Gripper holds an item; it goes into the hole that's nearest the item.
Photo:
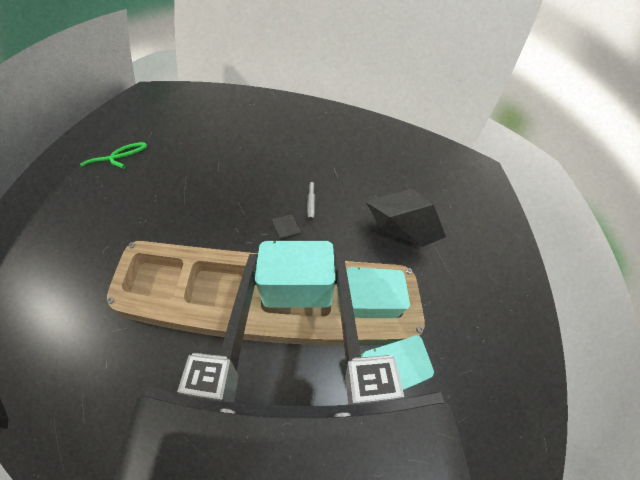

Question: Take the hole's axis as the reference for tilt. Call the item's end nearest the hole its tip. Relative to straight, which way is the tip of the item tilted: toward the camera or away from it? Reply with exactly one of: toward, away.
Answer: toward

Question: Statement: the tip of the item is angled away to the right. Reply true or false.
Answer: true

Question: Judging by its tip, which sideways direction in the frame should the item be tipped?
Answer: Left
